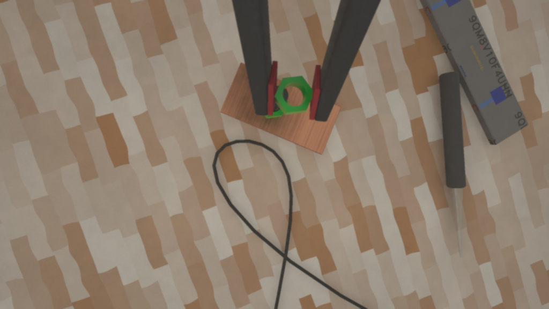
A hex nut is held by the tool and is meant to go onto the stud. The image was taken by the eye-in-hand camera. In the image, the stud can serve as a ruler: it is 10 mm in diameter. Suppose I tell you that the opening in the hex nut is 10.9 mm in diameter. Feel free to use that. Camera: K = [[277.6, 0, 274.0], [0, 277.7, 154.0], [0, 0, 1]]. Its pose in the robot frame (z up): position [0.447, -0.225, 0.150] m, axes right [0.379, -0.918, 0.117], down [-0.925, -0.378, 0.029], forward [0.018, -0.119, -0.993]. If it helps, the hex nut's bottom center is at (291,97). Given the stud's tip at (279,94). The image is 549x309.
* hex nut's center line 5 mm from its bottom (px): (293,95)
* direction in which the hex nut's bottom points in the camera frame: [-0.08, -0.03, 1.00]
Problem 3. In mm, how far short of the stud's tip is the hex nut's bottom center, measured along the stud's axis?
Hard to tell when looking along the axis: about 0 to 14 mm. A side view would settle it.
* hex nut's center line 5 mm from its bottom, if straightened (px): (293,95)
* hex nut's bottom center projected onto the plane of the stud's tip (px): (289,100)
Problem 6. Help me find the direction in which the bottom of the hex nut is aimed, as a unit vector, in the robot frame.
[0.01, -0.04, -1.00]
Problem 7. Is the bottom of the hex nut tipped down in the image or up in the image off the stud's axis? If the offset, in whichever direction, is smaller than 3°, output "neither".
neither
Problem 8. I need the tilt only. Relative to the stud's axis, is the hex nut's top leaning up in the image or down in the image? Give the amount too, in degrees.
0°
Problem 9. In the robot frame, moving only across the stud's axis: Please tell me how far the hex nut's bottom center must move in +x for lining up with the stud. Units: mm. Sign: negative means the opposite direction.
+0.6
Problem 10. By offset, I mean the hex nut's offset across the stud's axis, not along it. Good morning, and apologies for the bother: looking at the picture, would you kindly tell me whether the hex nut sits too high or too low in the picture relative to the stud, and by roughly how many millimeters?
Too low, by 2.7 mm
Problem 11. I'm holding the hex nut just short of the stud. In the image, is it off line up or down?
down
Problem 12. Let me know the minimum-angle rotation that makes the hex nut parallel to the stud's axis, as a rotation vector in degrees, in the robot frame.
[2, 1, 0]
